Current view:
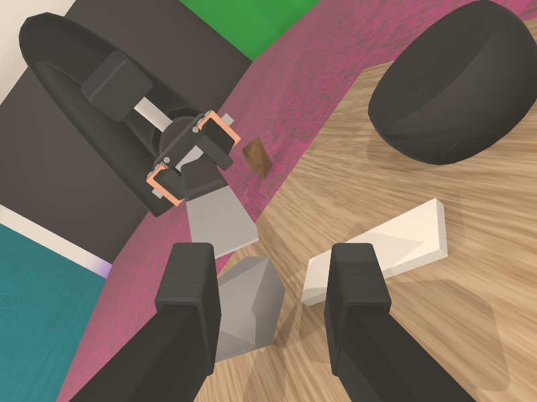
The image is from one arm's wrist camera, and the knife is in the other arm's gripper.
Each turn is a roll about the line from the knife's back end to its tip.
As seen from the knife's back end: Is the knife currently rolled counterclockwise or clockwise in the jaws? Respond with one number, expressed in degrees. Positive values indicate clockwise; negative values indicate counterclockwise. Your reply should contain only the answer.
-25
